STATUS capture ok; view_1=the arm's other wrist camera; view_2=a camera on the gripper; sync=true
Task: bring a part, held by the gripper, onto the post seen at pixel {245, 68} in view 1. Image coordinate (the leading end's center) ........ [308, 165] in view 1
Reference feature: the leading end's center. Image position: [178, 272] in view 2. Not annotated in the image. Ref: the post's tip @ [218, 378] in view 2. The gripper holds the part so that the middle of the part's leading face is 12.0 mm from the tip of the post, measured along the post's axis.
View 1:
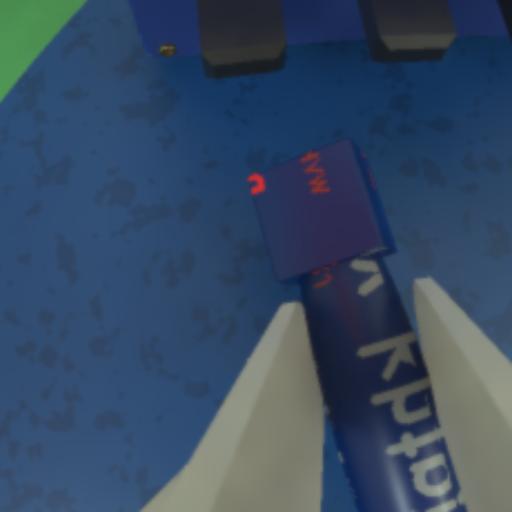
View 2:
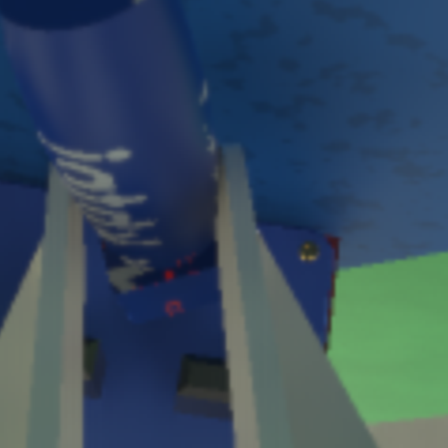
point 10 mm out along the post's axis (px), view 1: [252, 126]
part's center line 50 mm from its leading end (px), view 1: [394, 451]
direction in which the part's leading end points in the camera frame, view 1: [-0.28, -0.95, 0.13]
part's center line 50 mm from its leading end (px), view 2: [133, 142]
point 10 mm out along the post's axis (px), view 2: [222, 368]
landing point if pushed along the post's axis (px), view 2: [177, 290]
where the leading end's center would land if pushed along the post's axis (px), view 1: [298, 103]

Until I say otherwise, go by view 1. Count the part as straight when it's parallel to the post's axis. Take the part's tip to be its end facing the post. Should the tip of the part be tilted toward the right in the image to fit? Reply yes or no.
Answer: yes

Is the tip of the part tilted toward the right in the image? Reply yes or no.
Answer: no

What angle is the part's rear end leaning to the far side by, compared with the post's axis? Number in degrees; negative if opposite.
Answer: 1.4

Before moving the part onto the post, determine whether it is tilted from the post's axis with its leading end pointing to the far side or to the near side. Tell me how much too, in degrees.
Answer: near side, 1.4°

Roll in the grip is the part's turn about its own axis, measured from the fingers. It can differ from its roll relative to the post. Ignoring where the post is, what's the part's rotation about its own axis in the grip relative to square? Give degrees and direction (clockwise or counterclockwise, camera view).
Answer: 11.7° counterclockwise

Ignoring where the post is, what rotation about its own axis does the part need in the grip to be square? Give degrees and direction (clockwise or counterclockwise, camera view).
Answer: 11.7° clockwise

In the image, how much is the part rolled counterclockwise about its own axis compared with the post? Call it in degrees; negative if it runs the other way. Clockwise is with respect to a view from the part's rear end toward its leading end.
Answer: 23.5

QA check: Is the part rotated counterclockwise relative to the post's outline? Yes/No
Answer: Yes

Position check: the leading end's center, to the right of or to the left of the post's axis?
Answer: right

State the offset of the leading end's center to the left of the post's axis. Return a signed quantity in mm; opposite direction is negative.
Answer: -7.8

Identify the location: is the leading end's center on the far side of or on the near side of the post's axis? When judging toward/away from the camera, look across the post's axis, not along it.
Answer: far side
